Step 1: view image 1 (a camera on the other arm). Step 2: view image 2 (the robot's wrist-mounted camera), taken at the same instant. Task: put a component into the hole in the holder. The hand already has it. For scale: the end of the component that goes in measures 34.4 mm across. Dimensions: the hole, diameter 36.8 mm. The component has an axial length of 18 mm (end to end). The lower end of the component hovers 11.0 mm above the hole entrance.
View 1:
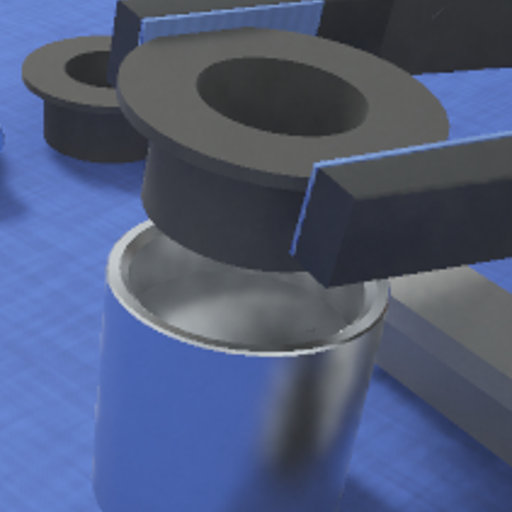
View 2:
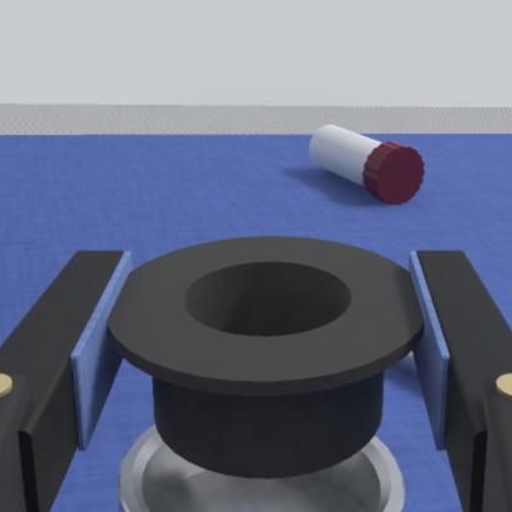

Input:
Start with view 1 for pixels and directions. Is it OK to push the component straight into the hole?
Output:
Not yet. Tilt the component's back end 4 degrees to the left, pivoting on its bottom. Then push it straight in.

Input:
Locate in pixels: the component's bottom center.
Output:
(254, 208)

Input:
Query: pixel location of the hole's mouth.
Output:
(246, 272)

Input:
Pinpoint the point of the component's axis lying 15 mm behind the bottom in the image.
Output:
(276, 115)

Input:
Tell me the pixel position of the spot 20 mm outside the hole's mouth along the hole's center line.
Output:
(265, 153)

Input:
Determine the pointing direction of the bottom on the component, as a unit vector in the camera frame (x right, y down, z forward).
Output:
[-0.08, 0.74, 0.67]

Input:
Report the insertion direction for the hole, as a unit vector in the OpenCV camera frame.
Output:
[-0.01, 0.77, 0.64]

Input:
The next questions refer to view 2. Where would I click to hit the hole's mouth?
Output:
(262, 469)

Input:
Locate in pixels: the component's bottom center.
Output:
(269, 405)

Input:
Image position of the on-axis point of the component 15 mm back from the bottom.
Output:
(267, 315)

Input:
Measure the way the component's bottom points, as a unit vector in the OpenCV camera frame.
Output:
[0.00, 0.96, 0.27]

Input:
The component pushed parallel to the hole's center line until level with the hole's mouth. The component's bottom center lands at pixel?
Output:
(265, 469)

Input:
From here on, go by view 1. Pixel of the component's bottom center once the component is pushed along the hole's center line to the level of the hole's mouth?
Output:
(244, 271)
